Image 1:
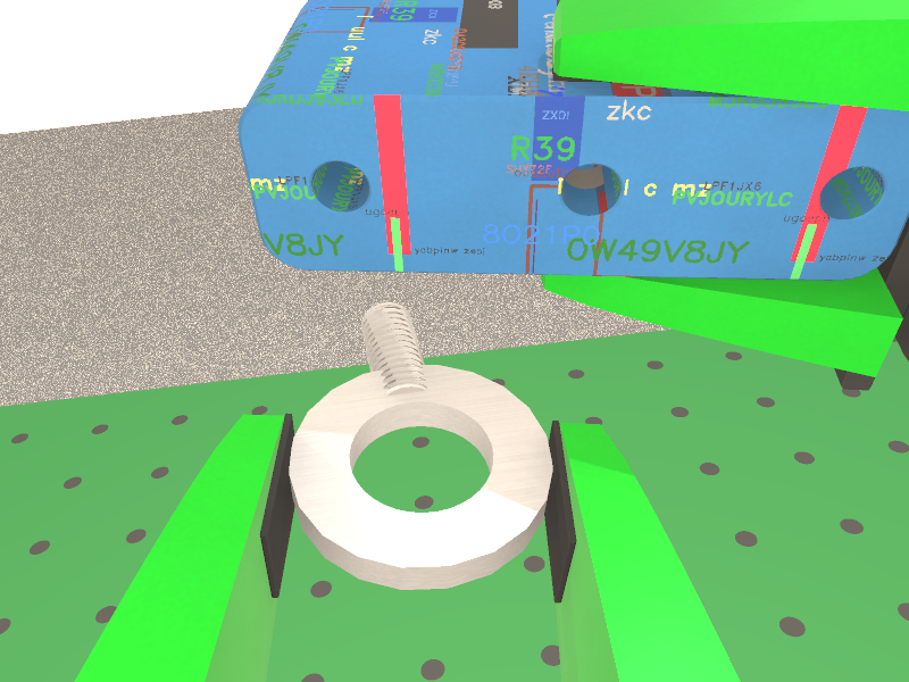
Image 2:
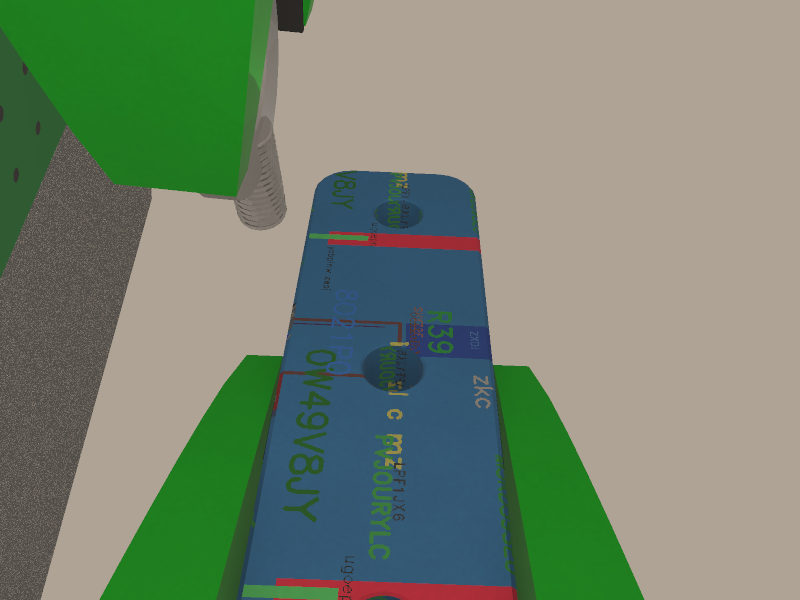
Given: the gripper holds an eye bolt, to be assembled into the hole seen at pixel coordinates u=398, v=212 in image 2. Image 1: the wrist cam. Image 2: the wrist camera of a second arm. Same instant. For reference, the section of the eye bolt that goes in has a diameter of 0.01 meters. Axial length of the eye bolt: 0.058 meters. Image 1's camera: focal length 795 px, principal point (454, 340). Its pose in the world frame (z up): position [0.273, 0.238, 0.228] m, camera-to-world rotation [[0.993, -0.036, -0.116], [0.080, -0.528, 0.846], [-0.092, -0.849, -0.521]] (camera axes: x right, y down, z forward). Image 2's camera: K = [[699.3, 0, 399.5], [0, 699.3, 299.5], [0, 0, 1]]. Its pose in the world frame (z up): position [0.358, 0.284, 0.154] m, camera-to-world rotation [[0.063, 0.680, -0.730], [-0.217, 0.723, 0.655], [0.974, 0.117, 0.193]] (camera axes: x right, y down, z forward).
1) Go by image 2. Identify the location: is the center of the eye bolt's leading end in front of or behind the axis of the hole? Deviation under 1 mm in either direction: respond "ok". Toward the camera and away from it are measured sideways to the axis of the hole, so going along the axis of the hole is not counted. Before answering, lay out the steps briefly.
Image 2: leading end at (262, 211), hole at (398, 212)
Image 1: leading end at (385, 320), hole at (340, 188)
Let g be the gap along the axis, d the offset away from image 2's camera, and s the offset to the right in image 2
s ≈ -28.0 mm
In image 2 it looks -1.1 mm out along the axis: 0.81 g + 0.58 d + 0.07 s = -1.1
In image 1 it looks 15.9 mm across the axis (right is positive): -0.88 d - 0.47 s = 15.9
Solving: g = 3.3 mm, d = -3.1 mm
Answer: in front
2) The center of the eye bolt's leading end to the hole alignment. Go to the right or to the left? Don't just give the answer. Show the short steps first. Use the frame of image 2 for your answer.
Leading end at (262, 211), hole at (398, 212)
Gap along the axis ≈ 3.2 mm
Pushed straight in, it lands at (264, 224)
Its miss has a component of 134.8 px to the left
Scale that way ≈ 4.82 px/mm
Offset = 134.8 / 4.82 = 28.0 mm
Answer: right
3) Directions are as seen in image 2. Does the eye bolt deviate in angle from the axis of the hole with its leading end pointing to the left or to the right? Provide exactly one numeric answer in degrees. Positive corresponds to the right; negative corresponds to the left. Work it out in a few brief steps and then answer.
Leading end at (262, 211)
10 mm back along its center line: (255, 179)
If it were straight, that would be at (257, 169)
The difference has a component of 1.6 px to the left
At about 5.31 px/mm, that's 1.6 / 5.31 = 0.3 mm
Its back end leans asin(0.3 / 10) = 2° that way, so its leading end points to the right
Answer: 2
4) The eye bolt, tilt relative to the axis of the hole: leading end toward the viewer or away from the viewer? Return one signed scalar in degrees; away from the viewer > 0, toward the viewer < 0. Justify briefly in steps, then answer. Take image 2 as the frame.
Leading end at (262, 211)
10 mm back along its center line: (255, 179)
If it were straight, that would be at (257, 169)
The difference has a component of 8.0 px toward the viewer
At about 2.89 px/mm, that's 8.0 / 2.89 = 2.8 mm
Its back end leans asin(2.8 / 10) = 16° that way, so its leading end points away from the viewer
Answer: 16
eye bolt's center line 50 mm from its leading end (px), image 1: (438, 533)
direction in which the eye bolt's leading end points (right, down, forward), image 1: [-0.22, -0.65, 0.73]
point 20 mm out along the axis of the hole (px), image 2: (402, 128)
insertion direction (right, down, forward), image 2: [-0.04, 0.73, 0.68]
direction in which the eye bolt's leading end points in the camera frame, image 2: [-0.03, 0.51, 0.86]
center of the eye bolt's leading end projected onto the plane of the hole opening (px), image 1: (387, 310)
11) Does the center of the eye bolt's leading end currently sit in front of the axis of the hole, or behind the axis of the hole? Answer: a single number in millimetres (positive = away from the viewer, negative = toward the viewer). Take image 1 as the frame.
24.5
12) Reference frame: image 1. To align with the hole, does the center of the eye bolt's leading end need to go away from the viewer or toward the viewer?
toward
